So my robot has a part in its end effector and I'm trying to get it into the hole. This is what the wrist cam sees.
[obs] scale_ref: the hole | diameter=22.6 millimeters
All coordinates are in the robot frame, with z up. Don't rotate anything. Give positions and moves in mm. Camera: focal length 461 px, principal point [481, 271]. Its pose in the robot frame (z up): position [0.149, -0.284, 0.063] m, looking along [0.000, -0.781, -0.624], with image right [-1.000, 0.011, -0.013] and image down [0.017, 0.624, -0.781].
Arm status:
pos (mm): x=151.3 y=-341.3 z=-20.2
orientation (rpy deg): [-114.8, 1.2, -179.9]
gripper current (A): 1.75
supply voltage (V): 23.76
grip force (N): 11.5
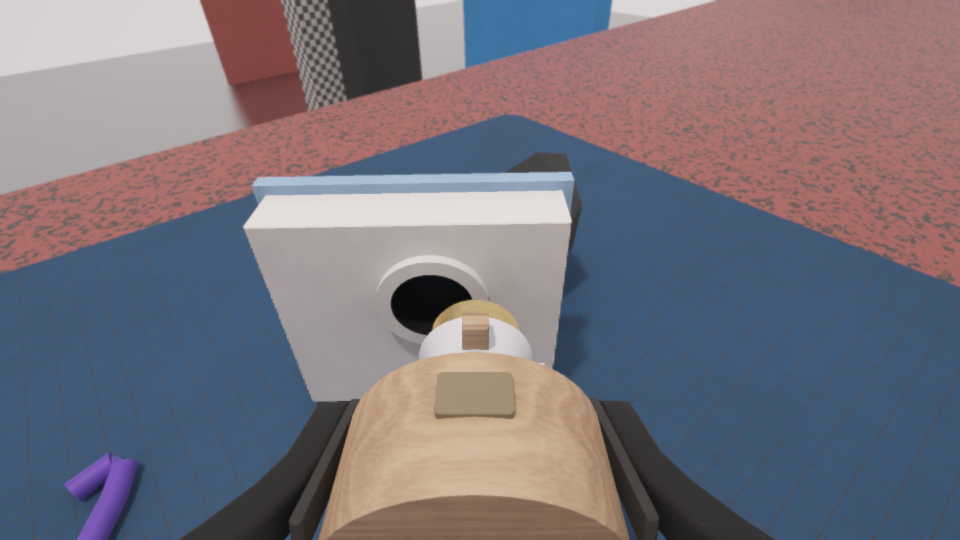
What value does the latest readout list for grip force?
11.5 N
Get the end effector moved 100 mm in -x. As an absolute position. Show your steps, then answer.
Now at x=151.3 y=-341.3 z=-20.2
Move by x=-100.0 y=0.0 z=0.0
x: 151.3 - 100.0 = 51.3
y: -341.3 + 0.0 = -341.3
z: -20.2 + 0.0 = -20.2
=> x=51.3 y=-341.3 z=-20.2
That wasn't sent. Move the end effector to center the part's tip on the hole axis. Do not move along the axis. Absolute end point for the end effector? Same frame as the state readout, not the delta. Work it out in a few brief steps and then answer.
Now at x=151.3 y=-341.3 z=-20.2
Move by x=11.8 y=0.0 z=-0.7
x: 151.3 + 11.8 = 163.1
y: -341.3 + 0.0 = -341.3
z: -20.2 - 0.7 = -20.9
=> x=163.1 y=-341.3 z=-20.9
